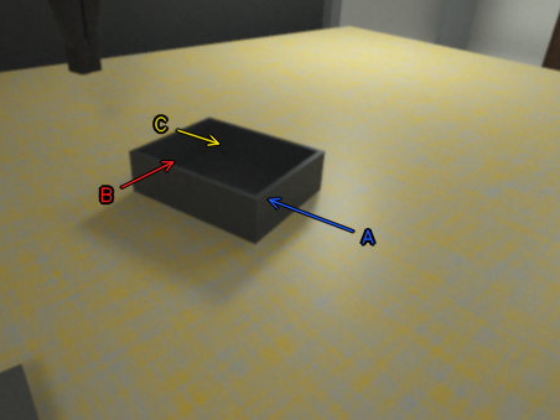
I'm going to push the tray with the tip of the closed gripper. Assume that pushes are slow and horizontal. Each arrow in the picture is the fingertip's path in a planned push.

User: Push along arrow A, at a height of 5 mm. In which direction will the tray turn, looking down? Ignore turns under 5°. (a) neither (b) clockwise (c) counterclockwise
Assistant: a

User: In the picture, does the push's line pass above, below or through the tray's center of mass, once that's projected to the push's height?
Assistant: Through it

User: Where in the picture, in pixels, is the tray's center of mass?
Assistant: [228, 177]
